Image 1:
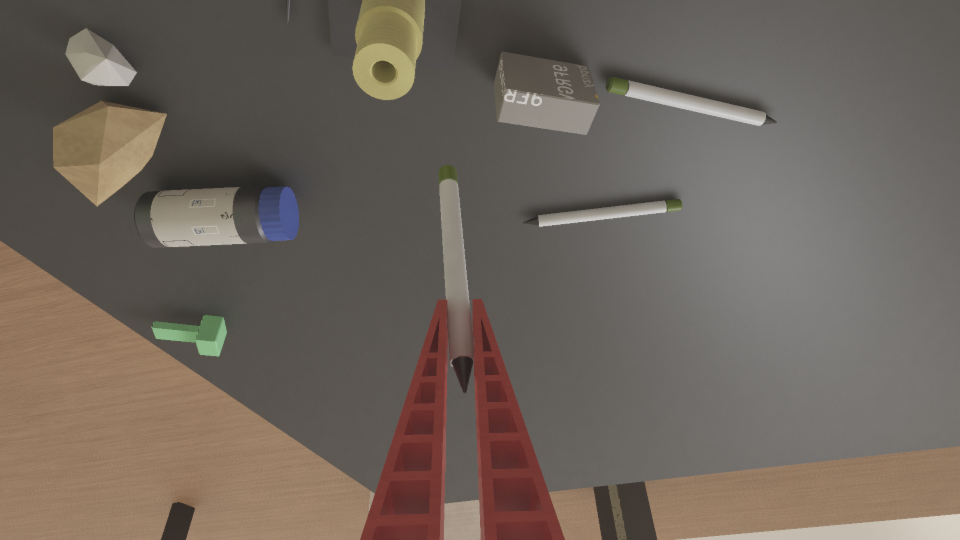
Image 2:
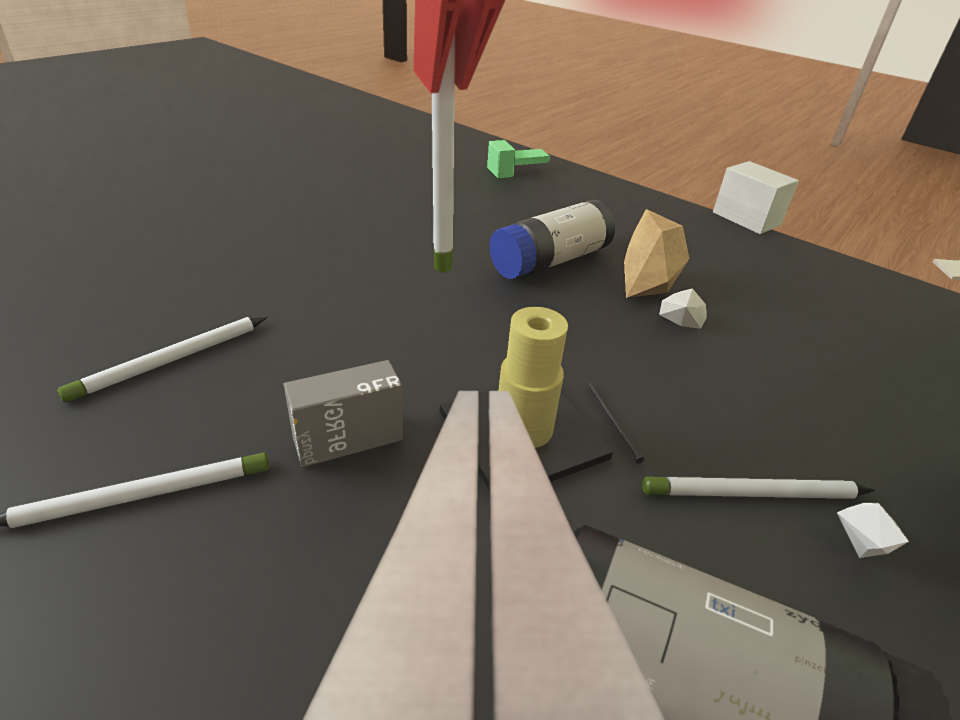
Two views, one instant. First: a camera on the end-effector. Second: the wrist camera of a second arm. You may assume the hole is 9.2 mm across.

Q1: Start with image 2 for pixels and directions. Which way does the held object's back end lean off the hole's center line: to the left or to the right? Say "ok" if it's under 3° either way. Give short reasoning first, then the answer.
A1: Leading end at (443, 268)
50 mm back along its center line: (443, 152)
If it were straight, that would be at (446, 149)
The difference has a component of 2.7 px to the left
At about 2.75 px/mm, that's 2.7 / 2.75 = 1.0 mm
Its back end leans asin(1.0 / 50) = 1° that way, so its leading end points to the right
Final answer: ok
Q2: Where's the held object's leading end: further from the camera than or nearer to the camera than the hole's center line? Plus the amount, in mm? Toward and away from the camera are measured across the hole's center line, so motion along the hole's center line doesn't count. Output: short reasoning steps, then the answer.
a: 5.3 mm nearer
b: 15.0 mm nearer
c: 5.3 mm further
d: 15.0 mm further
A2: Image 2: leading end at (443, 268), hole at (539, 322)
Image 1: leading end at (447, 170), hole at (383, 72)
Let g be the gap along the axis, d the offset away from image 2's camera, and s the offset to the right in image 2
s ≈ -41.3 mm
In image 2 it looks 16.5 mm out along the axis: 0.82 g + 0.56 d + 0.06 s = 16.5
In image 1 it looks 32.2 mm out along the axis: 0.52 g + 0.79 d - 0.33 s = 32.2
Solving: g = 12.9 mm, d = 15.0 mm
Final answer: d
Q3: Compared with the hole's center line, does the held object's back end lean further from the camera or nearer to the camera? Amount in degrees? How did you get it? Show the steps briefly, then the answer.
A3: If it were straight, the held object would be seen about 60° from end-on
It's seen about 56° from end-on
Its back end leans 60 - 56 = 4° nearer to the camera, so its leading end points further from the camera
Final answer: Nearer, 4°
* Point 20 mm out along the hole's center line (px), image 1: (379, 103)
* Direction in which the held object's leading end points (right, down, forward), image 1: [-0.09, -0.75, 0.66]
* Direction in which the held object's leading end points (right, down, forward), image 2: [-0.04, 0.74, 0.67]
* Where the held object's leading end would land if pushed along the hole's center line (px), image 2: (442, 293)
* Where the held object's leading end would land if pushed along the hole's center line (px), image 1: (447, 152)
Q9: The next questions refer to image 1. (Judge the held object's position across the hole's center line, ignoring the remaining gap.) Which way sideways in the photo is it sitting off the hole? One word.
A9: right
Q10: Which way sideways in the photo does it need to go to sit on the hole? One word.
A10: left
